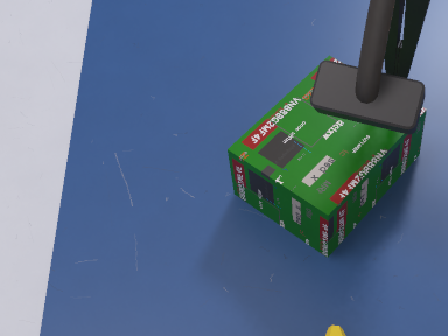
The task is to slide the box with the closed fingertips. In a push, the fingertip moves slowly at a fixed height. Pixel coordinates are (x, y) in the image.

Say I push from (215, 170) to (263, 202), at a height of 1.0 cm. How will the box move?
It slides, and turns counterclockwise by about 25° (seen from above).
